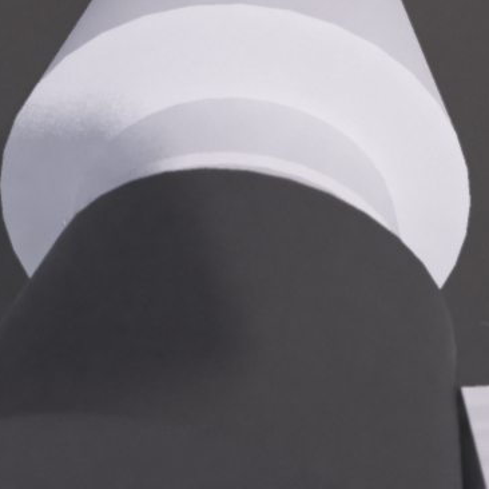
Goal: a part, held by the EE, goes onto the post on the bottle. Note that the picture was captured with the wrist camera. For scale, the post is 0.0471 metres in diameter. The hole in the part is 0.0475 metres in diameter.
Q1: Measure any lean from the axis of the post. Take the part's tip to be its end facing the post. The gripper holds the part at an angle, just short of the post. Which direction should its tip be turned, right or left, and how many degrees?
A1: Left, 9 degrees
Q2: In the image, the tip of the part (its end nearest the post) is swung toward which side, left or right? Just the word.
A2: right
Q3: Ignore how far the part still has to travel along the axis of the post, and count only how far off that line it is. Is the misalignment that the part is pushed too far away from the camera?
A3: No
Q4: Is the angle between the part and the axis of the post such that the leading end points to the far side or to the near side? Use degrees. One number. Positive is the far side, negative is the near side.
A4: -1
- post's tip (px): (230, 308)
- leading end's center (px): (243, 338)
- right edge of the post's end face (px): (400, 319)
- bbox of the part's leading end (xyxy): [46, 166, 454, 463]
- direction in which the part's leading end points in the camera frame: [0.15, -0.55, 0.82]
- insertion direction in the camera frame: [-0.01, -0.55, 0.84]
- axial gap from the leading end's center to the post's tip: 6.2 mm
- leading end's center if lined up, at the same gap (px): (227, 345)
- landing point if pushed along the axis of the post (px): (245, 302)
